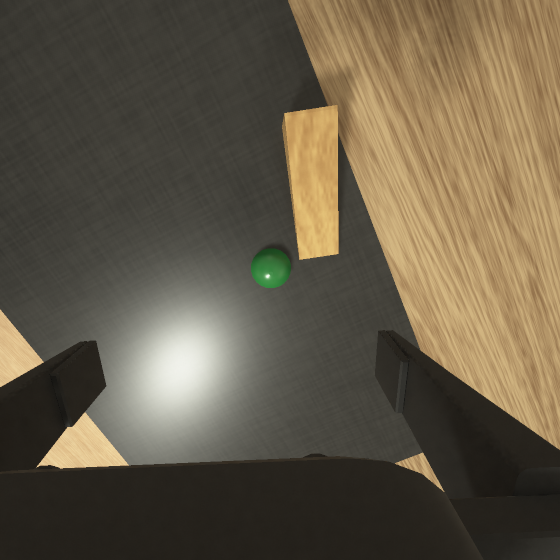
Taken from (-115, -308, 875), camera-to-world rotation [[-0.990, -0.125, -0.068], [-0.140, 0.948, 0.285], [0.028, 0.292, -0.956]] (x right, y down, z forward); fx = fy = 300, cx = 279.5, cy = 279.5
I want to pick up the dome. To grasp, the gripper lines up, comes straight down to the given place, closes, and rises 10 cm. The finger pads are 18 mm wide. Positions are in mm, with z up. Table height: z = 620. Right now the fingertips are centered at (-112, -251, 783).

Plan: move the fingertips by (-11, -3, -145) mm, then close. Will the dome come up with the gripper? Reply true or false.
false

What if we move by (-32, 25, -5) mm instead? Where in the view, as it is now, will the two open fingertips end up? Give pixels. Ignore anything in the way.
(195, 420) and (435, 410)

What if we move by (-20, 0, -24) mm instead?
(181, 337) and (402, 329)
